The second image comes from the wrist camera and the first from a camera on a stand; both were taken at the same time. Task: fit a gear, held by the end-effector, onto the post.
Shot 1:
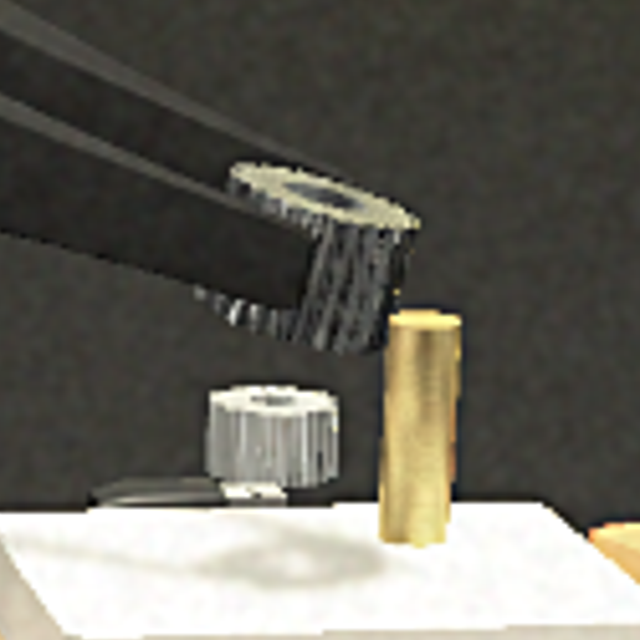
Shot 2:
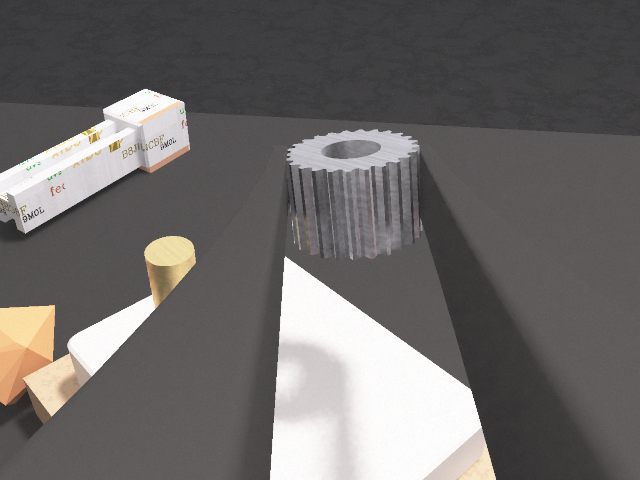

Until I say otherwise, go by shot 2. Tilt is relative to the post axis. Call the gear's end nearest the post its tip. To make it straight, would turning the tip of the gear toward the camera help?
No
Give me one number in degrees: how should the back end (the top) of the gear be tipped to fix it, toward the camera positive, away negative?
+13°
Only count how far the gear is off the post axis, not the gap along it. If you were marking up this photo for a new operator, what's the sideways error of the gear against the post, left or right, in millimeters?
Right, 41.2 mm
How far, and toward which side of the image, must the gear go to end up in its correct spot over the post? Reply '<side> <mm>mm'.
left 41.2mm
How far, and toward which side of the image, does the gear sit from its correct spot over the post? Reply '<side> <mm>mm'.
right 41.2mm
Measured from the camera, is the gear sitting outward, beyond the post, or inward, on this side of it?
Inward
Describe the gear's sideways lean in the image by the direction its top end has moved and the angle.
Left, 4°
